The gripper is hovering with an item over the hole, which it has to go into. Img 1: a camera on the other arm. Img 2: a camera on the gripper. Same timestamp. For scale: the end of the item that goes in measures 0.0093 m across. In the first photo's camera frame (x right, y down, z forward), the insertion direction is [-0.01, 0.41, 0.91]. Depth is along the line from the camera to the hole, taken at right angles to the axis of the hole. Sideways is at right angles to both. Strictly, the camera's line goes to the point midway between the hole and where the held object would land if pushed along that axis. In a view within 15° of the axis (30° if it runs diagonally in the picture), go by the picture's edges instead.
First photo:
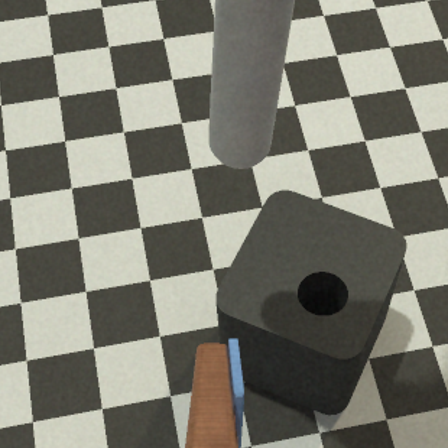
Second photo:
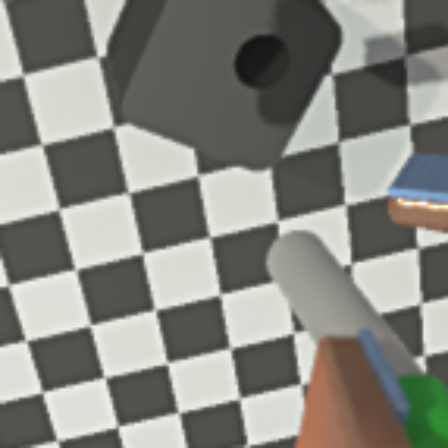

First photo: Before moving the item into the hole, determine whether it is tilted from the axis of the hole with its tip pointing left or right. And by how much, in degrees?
5 degrees left
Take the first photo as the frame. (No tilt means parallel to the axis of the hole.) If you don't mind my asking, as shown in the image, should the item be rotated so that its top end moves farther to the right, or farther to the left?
Its top end should move 5° farther to the left.
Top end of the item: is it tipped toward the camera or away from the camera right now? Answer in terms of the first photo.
toward
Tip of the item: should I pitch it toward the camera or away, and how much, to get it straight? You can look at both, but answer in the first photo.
Toward, 3°
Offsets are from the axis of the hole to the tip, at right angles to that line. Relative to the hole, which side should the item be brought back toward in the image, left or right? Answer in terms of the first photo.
Right
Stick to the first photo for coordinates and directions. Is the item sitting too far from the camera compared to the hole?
Yes
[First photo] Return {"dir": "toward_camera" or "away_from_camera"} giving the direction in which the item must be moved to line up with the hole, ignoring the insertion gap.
{"dir": "toward_camera"}
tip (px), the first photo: (239, 145)
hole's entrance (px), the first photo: (322, 293)
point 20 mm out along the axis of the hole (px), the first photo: (331, 234)
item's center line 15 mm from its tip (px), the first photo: (246, 74)
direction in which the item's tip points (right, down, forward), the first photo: [-0.10, 0.35, 0.93]
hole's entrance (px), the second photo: (262, 62)
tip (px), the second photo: (294, 255)
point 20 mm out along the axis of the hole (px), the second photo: (287, 107)
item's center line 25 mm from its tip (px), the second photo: (349, 332)
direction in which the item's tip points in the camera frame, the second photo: [-0.16, -0.50, 0.85]
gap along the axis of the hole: 40 mm
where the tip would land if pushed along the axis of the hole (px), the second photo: (244, 145)
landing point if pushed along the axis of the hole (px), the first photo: (243, 284)
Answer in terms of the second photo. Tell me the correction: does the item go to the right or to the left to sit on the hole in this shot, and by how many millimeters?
To the right, 9 millimeters
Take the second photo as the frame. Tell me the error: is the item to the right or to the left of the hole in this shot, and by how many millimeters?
To the left, 9 millimeters
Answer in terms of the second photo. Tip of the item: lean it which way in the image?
Right
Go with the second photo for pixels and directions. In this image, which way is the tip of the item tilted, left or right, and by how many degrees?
Left, 6 degrees
